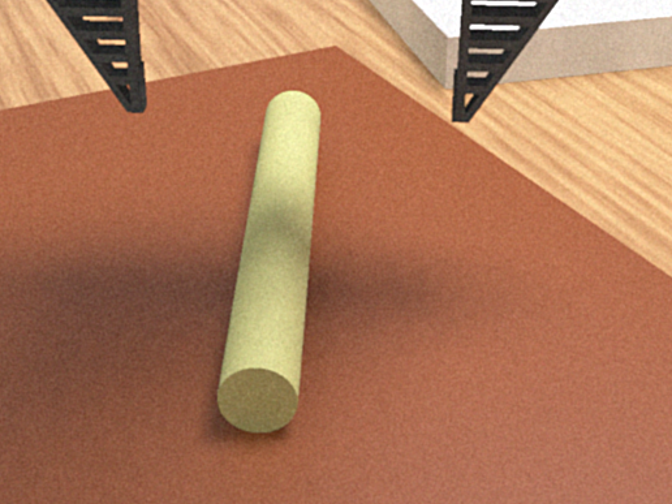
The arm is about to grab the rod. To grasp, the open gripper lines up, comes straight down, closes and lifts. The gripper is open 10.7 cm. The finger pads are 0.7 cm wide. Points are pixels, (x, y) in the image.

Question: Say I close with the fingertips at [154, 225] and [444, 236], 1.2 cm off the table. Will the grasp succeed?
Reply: Yes.
